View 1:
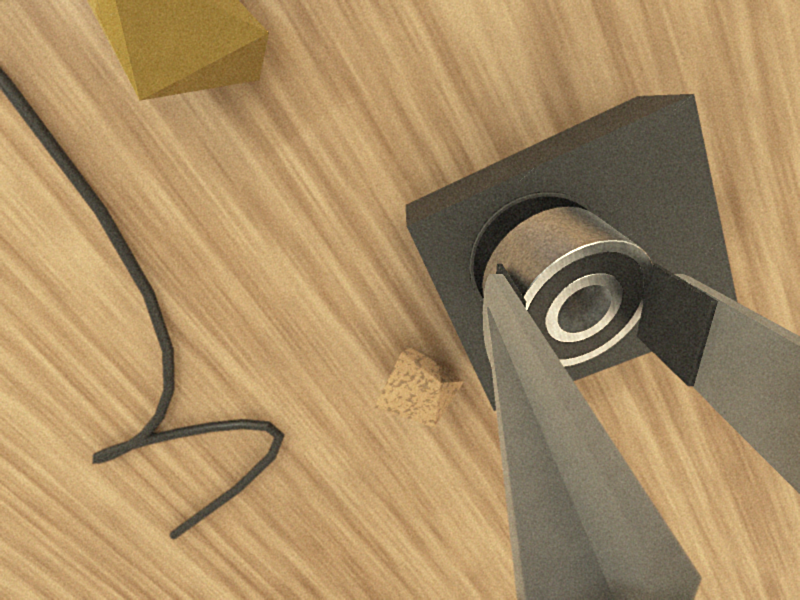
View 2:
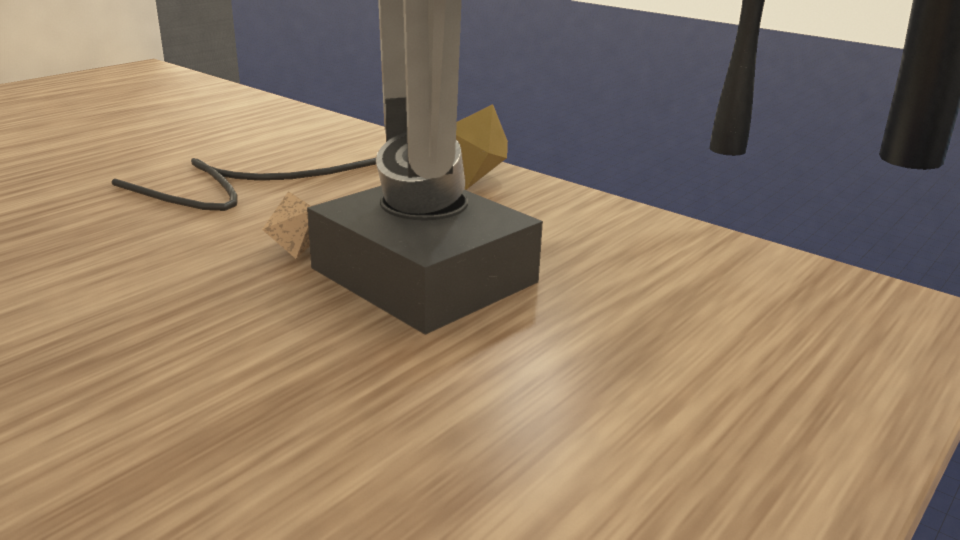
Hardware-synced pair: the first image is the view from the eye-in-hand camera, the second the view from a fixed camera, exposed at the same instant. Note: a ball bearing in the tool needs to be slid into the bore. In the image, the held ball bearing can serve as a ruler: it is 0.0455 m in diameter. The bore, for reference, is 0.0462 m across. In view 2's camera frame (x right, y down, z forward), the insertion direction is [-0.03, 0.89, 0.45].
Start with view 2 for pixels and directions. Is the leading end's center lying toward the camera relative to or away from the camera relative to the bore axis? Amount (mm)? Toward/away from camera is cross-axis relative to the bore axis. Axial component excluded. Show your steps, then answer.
View 2: leading end at (424, 186), bore at (424, 199)
View 1: leading end at (547, 271), bore at (540, 263)
Let g be the gap along the axis, d the offset away from view 2's camera, and s the offset to the right in view 2
s ≈ 0.0 mm
In view 2 it looks 7.0 mm out along the axis: 0.93 g + 0.37 d = 7.0
In view 1 it looks 3.3 mm out along the axis: 0.41 g - 0.79 d - 0.46 s = 3.3
Solving: g = 7.6 mm, d = -0.2 mm
=> Toward, 0.2 mm
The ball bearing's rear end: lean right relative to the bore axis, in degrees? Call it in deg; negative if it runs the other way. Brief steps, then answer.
Leading end at (424, 186)
10 mm back along its center line: (421, 172)
If it were straight, that would be at (424, 169)
The difference has a component of 2.6 px left
At about 1.84 px/mm, that's 2.6 / 1.84 = 1.4 mm
Its rear end leans asin(1.4 / 10) = 8° that way, so its leading end points right
=> -8
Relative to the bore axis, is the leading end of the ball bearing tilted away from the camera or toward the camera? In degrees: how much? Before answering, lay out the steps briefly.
Leading end at (424, 186)
10 mm back along its center line: (421, 172)
If it were straight, that would be at (424, 169)
The difference has a component of 1.9 px toward the camera
At about 0.63 px/mm, that's 1.9 / 0.63 = 3.0 mm
Its rear end leans asin(3.0 / 10) = 17° that way, so its leading end points away from the camera
=> Away, 17°
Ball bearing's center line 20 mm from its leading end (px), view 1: (580, 305)
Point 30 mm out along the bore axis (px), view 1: (569, 296)
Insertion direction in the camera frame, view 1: [0.00, -0.38, 0.92]
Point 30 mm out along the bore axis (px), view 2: (424, 147)
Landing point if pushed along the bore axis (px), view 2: (424, 199)
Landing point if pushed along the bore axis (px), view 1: (540, 263)
